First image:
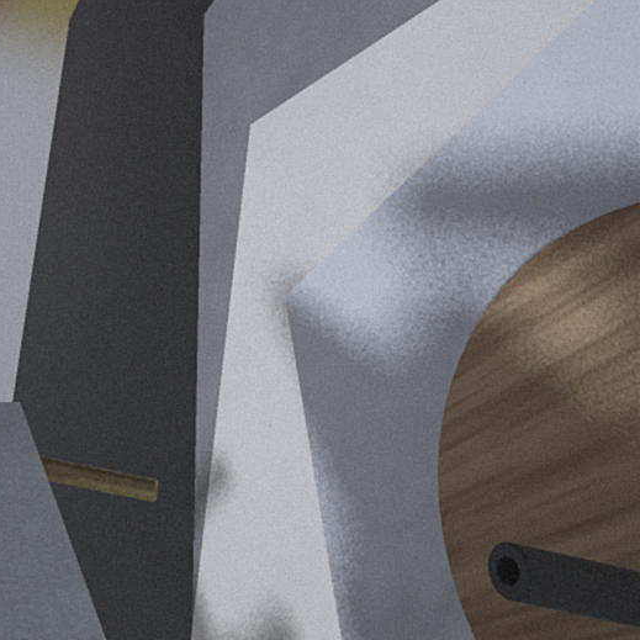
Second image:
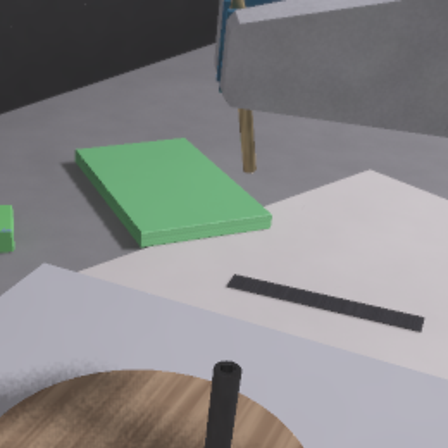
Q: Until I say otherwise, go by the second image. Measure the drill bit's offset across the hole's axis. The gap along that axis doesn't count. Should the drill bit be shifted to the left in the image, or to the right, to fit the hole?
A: It should be shifted to the right.
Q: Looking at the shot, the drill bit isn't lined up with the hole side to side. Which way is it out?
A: Left
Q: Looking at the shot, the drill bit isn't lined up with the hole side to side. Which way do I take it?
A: Right
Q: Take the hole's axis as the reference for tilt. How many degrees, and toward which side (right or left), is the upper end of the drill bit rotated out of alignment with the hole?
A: 10.0° to the left
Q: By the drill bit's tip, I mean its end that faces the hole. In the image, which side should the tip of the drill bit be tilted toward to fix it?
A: Left
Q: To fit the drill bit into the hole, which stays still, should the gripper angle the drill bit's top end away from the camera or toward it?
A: Angle the top end 13.5 degrees away from the camera.
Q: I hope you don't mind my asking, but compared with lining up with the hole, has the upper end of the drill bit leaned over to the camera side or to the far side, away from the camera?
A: Camera side
